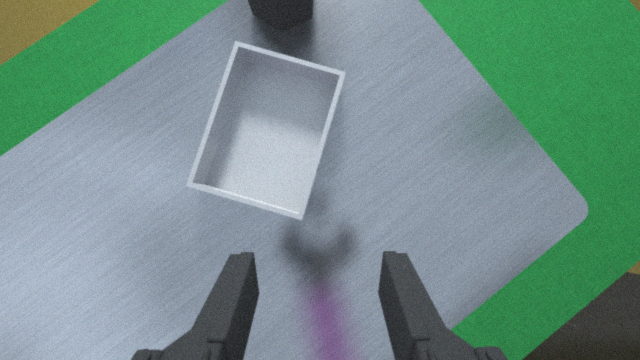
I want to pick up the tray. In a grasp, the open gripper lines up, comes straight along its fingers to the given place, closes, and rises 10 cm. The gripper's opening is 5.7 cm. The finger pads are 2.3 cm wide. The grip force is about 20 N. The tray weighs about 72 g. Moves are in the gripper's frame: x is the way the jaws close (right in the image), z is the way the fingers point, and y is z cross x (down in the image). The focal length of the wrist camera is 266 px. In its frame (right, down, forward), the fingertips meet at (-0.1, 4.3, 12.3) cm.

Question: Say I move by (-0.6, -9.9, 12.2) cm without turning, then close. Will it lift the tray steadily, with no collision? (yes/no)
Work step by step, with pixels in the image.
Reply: Open fingertips: (269, 43) and (348, 43)
Their height above the table: 6.0 cm
Way in: clear.
Between the pads: nothing. They close 3.2 cm short of it.
Answer: no

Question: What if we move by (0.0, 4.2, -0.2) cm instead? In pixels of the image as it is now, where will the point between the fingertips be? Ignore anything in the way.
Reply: (318, 335)

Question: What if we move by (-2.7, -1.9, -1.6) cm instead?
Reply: (246, 267)

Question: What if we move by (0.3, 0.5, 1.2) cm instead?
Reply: (324, 263)

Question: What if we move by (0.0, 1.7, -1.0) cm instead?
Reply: (318, 316)

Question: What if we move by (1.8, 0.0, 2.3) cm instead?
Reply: (352, 242)

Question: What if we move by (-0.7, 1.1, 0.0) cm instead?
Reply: (303, 290)

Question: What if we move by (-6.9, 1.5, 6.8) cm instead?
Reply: (221, 219)

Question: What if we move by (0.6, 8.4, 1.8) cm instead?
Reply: (328, 349)
